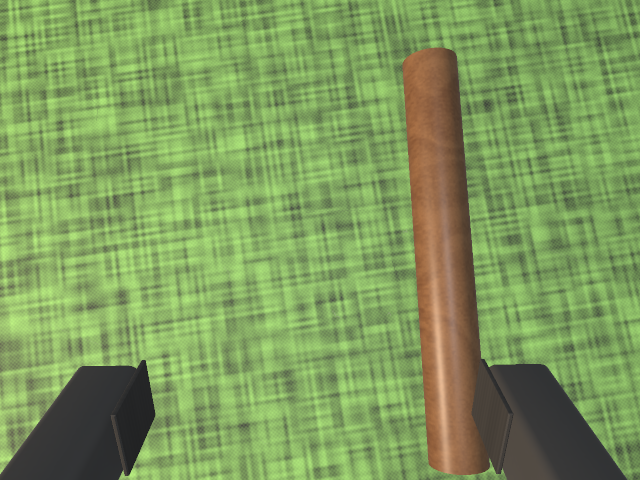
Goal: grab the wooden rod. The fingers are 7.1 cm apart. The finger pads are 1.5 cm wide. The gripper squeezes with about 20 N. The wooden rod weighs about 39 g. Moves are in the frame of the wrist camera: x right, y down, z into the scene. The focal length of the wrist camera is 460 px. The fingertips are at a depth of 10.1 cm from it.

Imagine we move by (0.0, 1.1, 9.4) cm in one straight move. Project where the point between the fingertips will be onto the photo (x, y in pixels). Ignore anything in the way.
(316, 343)

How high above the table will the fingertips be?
-0.2 cm

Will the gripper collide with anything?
Yes

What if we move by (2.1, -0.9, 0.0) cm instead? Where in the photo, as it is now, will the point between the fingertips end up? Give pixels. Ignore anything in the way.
(409, 348)

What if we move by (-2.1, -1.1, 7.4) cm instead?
(261, 296)

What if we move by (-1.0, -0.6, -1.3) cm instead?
(262, 378)
